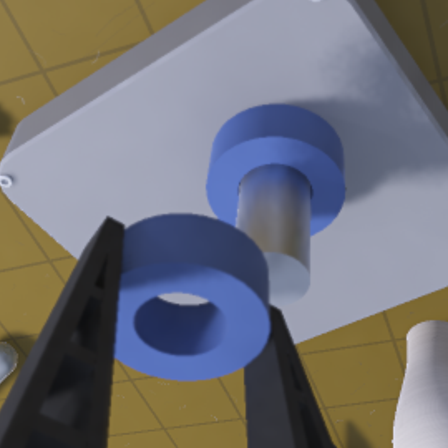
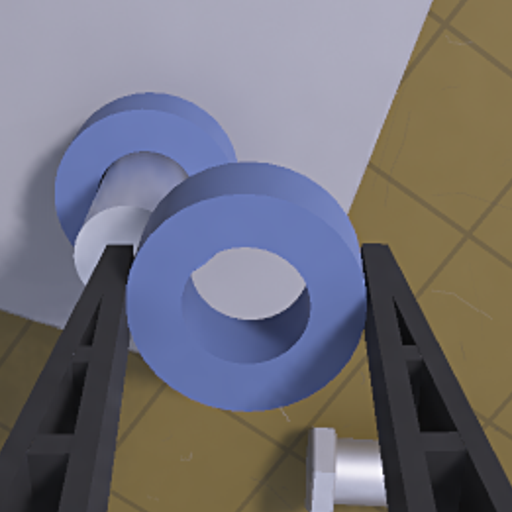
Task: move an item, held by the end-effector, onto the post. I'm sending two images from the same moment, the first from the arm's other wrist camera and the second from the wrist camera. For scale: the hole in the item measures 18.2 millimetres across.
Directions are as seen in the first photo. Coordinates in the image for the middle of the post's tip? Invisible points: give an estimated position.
(270,280)
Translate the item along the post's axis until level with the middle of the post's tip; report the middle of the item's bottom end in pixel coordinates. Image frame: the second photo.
(250,245)
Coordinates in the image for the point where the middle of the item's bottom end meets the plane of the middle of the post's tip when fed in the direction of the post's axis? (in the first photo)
(190,244)
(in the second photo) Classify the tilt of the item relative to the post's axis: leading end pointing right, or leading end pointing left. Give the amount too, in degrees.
right, 1°
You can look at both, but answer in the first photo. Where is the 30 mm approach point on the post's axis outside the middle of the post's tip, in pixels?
(263,395)
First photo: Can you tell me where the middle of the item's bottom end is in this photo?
(185,274)
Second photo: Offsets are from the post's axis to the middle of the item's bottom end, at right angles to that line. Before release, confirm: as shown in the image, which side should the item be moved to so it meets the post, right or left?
Left
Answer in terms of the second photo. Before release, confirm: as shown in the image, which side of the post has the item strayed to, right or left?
Right
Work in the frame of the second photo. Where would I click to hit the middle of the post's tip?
(128,256)
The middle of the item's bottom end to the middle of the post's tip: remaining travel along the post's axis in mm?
8.7 mm
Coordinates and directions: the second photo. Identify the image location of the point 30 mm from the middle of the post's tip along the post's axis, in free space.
(102,340)
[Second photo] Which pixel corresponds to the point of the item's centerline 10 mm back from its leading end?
(247,295)
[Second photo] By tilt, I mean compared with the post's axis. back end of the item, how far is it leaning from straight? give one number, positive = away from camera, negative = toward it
+2°
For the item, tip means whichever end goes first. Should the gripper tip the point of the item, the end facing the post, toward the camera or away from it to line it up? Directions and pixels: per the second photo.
Away from it
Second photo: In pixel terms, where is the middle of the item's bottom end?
(249,266)
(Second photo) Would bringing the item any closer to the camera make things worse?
Yes
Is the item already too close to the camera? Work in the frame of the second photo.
Yes
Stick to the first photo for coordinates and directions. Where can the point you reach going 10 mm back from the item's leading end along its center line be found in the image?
(182,311)
